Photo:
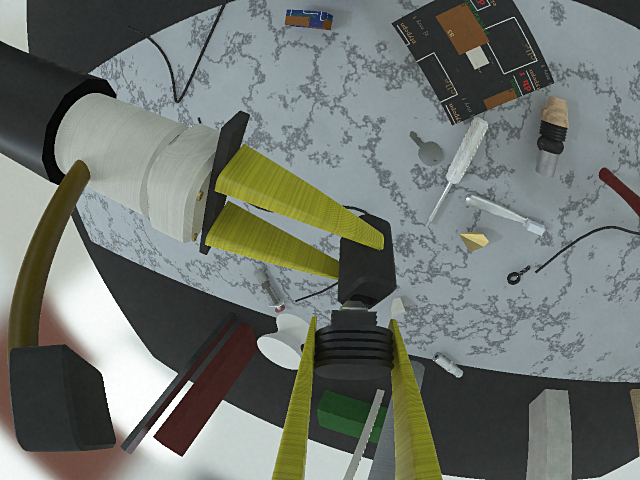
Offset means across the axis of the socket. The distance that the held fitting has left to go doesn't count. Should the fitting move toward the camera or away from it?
away
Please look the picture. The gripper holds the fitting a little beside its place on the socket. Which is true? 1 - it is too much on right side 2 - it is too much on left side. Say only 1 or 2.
2
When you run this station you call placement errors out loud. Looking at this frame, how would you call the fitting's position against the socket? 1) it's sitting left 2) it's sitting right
1
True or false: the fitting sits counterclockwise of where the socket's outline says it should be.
True.
